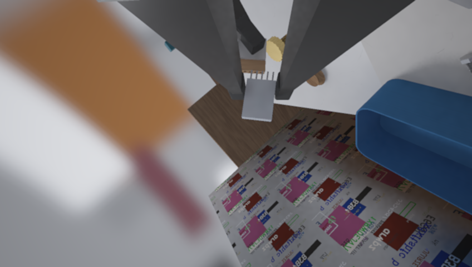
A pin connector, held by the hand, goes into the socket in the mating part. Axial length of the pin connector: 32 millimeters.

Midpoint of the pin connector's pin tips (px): (262, 71)
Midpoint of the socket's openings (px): (250, 71)
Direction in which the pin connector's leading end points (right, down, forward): [0.14, -0.98, 0.16]
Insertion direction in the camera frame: [0.06, -0.99, 0.14]
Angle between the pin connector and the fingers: 87.5°
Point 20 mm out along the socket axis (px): (248, 100)
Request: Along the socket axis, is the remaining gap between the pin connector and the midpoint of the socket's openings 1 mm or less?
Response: Yes
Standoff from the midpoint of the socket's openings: 0.7 mm
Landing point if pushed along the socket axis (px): (262, 70)
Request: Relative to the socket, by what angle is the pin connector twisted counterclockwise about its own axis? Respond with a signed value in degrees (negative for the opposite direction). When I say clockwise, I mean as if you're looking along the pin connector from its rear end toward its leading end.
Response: 7.5
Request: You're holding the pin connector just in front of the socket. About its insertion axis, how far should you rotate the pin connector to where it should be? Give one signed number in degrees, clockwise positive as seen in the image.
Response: +7.5°
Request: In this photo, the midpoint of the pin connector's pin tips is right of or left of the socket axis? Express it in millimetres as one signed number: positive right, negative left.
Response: 8.0
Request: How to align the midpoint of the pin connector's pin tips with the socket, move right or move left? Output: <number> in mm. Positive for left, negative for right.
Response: 8.0
